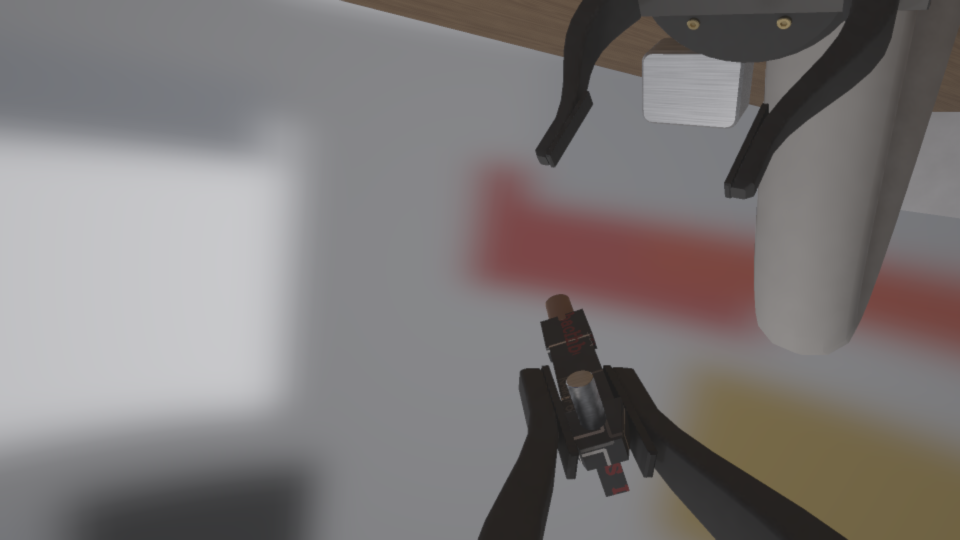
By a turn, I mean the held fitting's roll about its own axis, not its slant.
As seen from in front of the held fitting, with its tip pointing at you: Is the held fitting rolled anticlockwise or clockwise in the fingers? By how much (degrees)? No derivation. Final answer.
21° clockwise
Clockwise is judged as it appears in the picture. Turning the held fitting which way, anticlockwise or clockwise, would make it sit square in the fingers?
Clockwise
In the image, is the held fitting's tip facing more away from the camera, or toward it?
Away
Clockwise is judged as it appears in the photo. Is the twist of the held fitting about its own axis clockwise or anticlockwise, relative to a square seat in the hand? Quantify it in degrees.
21° anticlockwise
